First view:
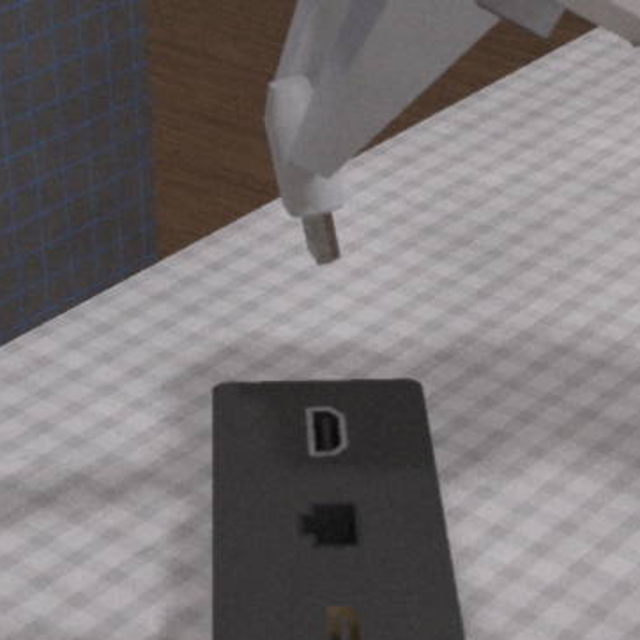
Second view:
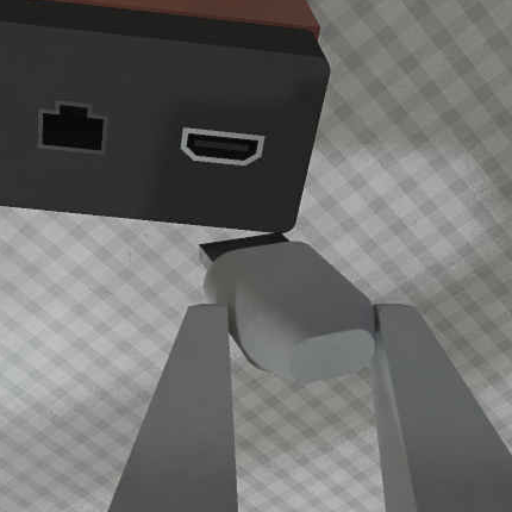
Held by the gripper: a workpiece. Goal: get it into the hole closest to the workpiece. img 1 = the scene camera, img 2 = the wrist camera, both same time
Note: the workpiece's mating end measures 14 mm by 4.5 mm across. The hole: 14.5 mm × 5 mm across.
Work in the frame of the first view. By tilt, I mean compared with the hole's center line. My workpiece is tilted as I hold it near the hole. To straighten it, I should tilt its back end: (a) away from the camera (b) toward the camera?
b

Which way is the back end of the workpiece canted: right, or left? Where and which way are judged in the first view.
It's canted left.

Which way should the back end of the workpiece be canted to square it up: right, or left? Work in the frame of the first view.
It should be canted right.

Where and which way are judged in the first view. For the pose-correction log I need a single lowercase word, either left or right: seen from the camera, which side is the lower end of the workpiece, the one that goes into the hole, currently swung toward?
right

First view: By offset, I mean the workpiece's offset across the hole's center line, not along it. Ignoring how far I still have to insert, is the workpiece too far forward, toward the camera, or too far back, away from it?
It's too far back.
